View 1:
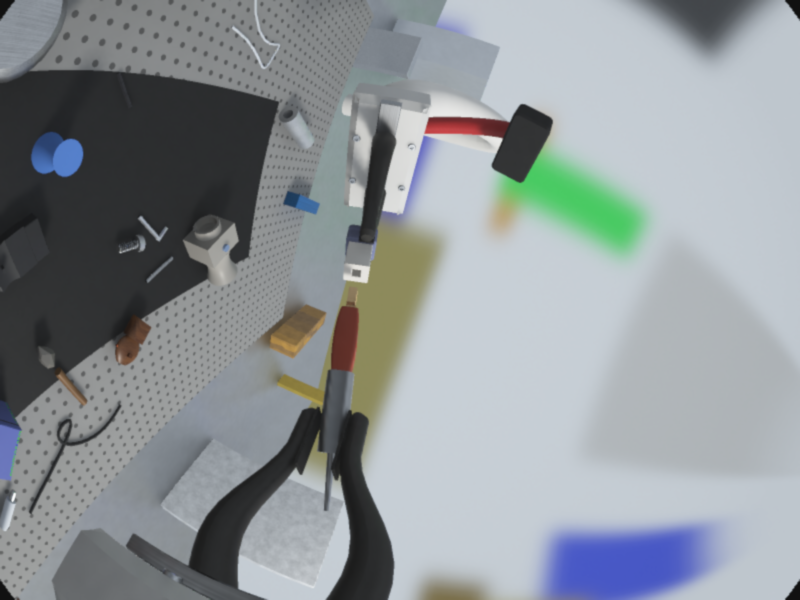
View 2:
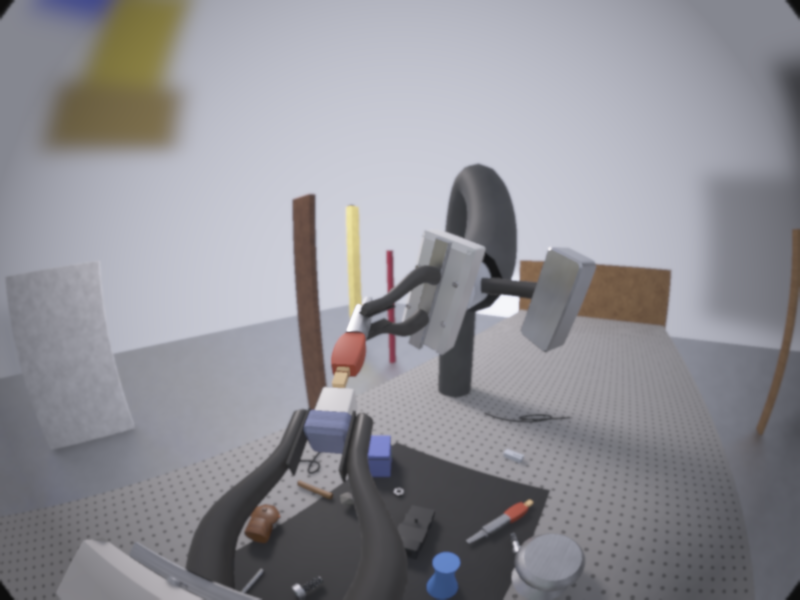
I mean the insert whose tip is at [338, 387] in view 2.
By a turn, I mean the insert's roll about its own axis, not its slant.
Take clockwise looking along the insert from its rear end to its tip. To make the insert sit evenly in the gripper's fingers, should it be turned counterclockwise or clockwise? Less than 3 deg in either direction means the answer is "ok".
Counterclockwise
